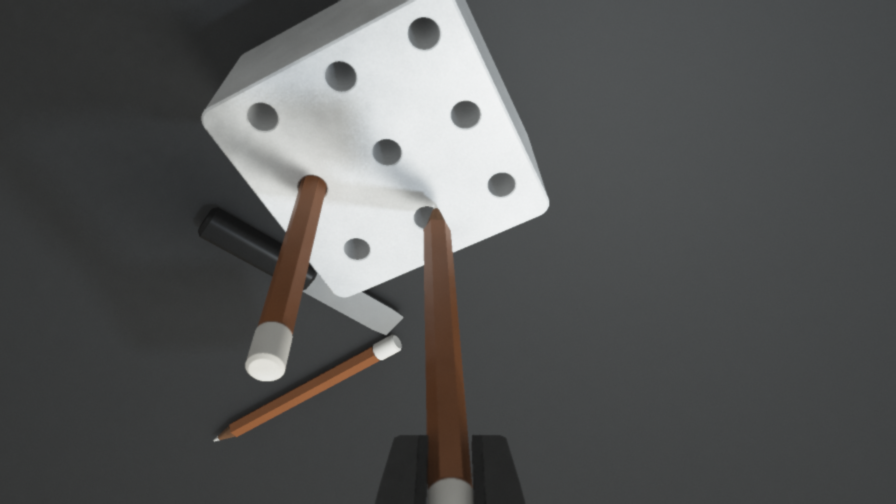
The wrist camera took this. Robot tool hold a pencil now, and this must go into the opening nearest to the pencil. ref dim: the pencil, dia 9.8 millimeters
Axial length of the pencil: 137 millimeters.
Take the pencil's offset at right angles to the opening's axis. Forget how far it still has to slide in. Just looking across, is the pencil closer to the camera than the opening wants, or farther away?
closer
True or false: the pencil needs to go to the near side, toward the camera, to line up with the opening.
False
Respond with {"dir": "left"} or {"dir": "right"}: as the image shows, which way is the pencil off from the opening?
{"dir": "right"}
